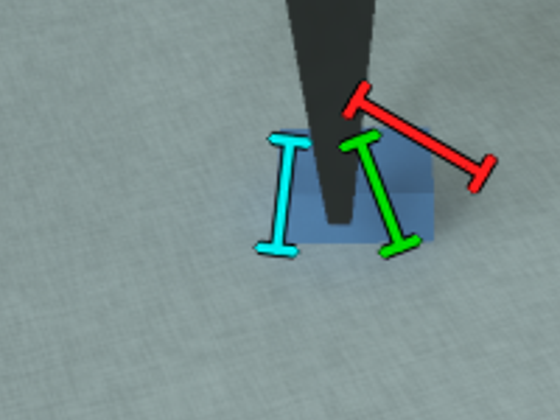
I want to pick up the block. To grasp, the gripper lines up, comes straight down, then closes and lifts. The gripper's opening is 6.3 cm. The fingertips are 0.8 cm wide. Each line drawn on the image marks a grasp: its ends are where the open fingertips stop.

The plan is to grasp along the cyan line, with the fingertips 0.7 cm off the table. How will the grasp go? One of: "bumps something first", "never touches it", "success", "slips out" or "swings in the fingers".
success
